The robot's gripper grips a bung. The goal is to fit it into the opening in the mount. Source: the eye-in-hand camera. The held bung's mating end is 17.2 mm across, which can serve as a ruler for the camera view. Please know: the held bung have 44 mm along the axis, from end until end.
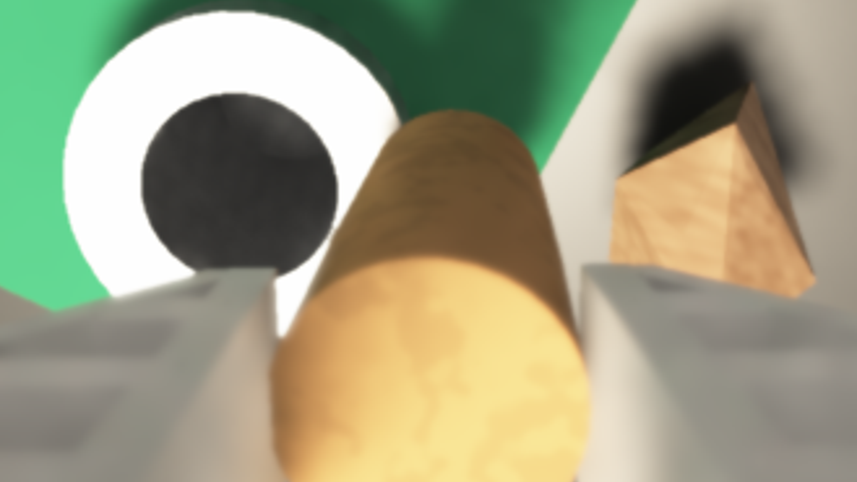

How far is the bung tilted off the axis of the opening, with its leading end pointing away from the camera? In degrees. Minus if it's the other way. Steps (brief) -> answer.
Leading end at (453, 197)
30 mm back along its center line: (437, 322)
If it were straight, that would be at (455, 328)
The difference has a component of 1.4 px nearer to the camera
At about 14.17 px/mm, that's 1.4 / 14.17 = 0.1 mm
Its rear end leans asin(0.1 / 30) = 0° that way
Answer: 0
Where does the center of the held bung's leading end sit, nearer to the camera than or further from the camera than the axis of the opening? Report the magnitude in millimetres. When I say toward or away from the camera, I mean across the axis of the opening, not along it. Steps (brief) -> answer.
Leading end at (453, 197), opening at (239, 190)
Gap along the axis ≈ 1.7 mm
Pushed straight in, it lands at (453, 192)
Its miss has a component of 50.9 px nearer to the camera
Scale that way ≈ 10.87 px/mm
Offset = 50.9 / 10.87 = 4.7 mm
Answer: Nearer, 4.7 mm
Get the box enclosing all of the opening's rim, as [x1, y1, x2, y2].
[138, 91, 339, 285]
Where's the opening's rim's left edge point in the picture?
(140, 165)
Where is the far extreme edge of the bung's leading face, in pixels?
(430, 278)
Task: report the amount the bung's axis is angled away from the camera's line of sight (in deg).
16°
